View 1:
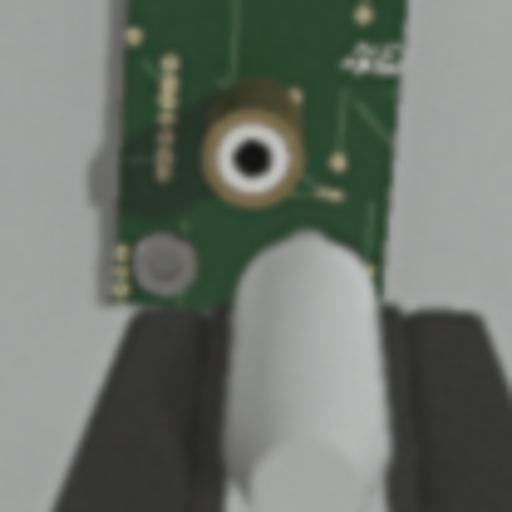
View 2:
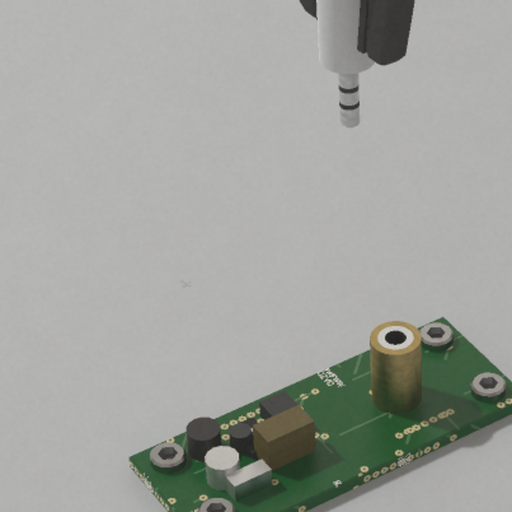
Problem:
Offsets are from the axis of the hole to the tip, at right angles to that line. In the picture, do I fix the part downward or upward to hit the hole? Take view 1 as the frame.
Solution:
Fix it downward in the picture.
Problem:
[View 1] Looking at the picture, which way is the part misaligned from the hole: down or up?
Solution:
Up
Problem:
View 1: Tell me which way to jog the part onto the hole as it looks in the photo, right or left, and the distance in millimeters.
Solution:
Left, 5 millimeters
